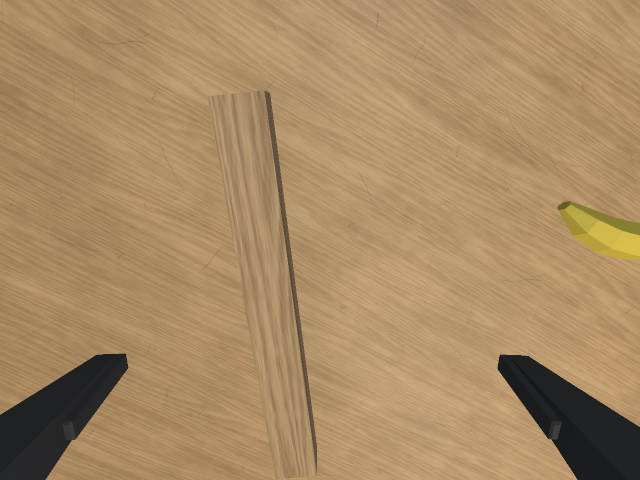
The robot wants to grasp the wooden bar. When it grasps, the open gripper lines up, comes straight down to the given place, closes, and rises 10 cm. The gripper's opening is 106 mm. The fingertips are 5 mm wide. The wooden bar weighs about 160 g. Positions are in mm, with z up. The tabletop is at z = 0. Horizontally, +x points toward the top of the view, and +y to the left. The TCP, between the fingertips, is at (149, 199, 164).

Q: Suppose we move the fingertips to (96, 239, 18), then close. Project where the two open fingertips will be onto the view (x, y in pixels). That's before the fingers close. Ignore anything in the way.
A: (178, 299) and (333, 300)

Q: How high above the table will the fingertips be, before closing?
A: 18 mm

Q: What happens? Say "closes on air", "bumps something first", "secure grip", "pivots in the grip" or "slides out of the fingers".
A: secure grip
